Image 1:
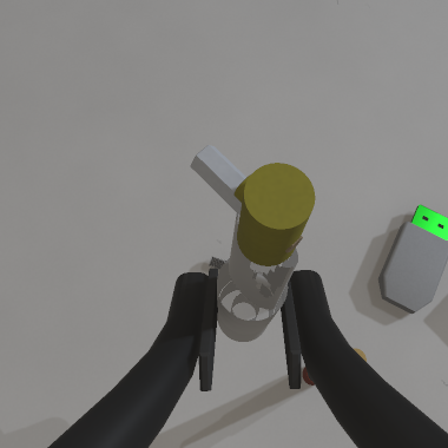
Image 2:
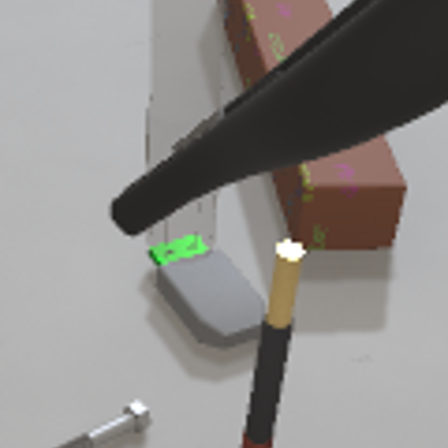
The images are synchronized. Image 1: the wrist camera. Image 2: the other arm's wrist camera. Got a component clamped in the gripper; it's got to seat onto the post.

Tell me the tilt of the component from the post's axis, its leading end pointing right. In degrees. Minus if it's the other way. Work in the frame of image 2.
+3
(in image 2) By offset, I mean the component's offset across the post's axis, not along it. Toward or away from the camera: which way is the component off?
Toward the camera
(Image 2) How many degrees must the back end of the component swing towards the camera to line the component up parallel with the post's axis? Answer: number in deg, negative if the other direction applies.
+2
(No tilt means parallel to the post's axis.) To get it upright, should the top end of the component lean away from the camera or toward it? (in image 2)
toward
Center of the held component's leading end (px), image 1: (243, 315)
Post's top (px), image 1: (355, 359)
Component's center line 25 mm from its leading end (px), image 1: (251, 286)
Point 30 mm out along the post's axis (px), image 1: (391, 347)
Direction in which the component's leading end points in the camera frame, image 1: [-0.09, 0.45, 0.89]
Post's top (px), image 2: (290, 250)
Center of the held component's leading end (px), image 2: (181, 244)
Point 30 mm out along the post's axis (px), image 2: (312, 123)
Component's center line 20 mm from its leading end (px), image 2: (184, 148)
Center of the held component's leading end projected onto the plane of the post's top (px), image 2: (174, 307)
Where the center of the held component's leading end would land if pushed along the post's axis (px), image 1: (239, 324)
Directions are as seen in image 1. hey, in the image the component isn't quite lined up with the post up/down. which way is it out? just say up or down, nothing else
up
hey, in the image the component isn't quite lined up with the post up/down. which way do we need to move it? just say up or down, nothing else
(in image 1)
down
